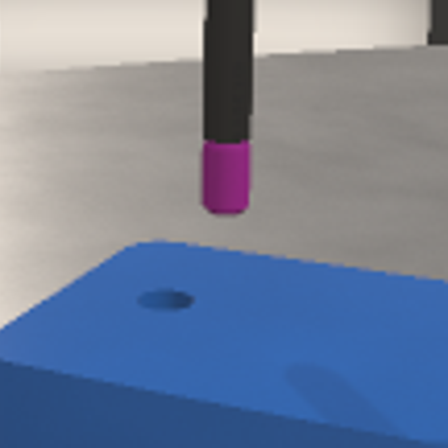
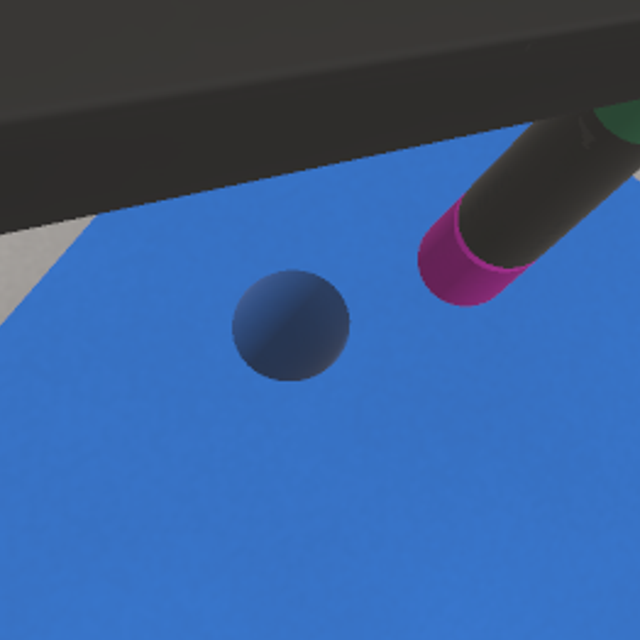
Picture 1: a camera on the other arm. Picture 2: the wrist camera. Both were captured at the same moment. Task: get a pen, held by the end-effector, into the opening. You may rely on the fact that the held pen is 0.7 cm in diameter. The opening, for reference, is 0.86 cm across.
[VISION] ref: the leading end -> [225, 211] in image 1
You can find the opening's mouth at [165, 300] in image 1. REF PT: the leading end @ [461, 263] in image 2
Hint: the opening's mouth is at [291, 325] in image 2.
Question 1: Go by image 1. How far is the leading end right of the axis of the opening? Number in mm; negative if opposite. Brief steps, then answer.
Leading end at [225, 211], opening at [165, 300]
Gap along the axis ≈ 13.0 mm
Pushed straight in, it lands at [223, 293]
Its miss has a component of 57.7 px right
Scale that way ≈ 6.73 px/mm
Offset = 57.7 / 6.73 = 8.6 mm
Answer: 8.6
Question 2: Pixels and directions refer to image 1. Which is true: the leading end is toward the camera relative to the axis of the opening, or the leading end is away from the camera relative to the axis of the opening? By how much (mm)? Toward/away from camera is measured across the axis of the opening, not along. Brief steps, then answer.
Image 1: leading end at [225, 211], opening at [165, 300]
Image 2: leading end at [461, 263], opening at [291, 325]
Let g be the gap along the axis, d the offset away from image 1's camera, and s the offset to the right in image 1
s ≈ 8.6 mm
In image 1 it looks 13.2 mm out along the axis: 0.93 g + 0.36 d - 0.01 s = 13.2
In image 2 it looks 10.6 mm out along the axis: 0.32 g + 0.84 d + 0.44 s = 10.6
Solving: g = 13.1 mm, d = 3.1 mm
Answer: away, 3.1 mm
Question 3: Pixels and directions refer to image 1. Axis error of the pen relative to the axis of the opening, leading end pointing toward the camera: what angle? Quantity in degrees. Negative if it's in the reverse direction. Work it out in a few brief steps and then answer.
If it were straight, the pen would be seen about 73° from end-on
It's seen about 73° from end-on
Its top leans 73 - 73 = 0°
Answer: 0
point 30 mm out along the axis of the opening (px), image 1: [166, 101]
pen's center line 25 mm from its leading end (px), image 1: [228, 43]
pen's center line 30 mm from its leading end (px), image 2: [598, 133]
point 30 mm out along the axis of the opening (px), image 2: [399, 207]
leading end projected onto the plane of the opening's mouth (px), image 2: [412, 310]
